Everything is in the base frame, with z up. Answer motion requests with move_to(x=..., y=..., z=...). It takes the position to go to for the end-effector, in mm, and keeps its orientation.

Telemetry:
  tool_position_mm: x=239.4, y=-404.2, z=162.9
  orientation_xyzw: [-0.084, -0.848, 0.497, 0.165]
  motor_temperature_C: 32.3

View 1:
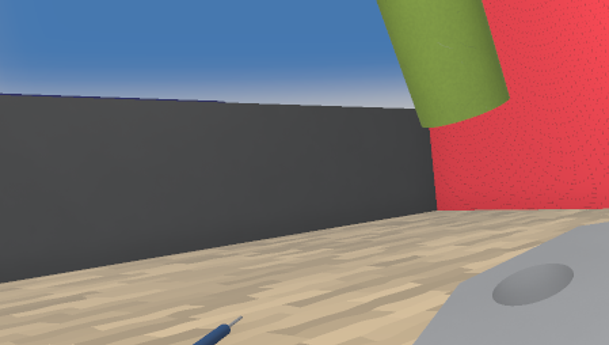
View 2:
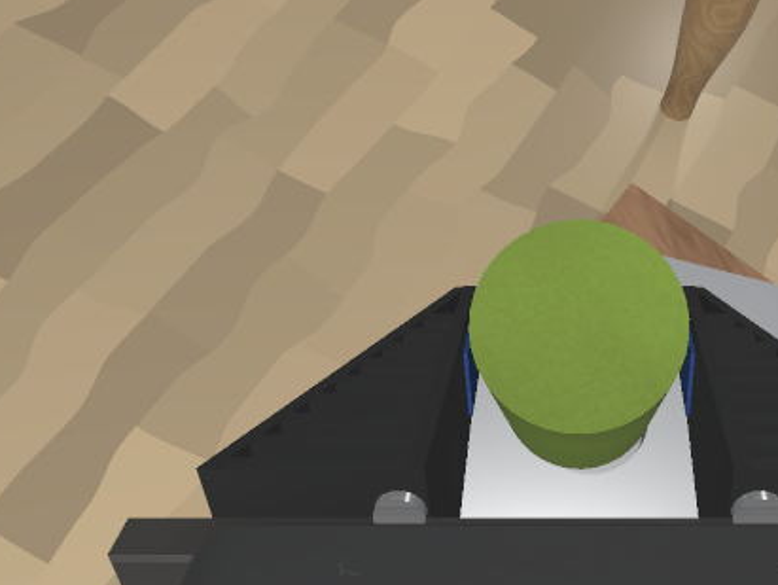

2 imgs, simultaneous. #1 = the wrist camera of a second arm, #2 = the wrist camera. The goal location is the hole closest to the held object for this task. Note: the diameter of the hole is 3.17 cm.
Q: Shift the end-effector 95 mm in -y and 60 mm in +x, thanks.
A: move_to(x=299.4, y=-499.2, z=162.9)
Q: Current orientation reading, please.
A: [-0.084, -0.848, 0.497, 0.165]
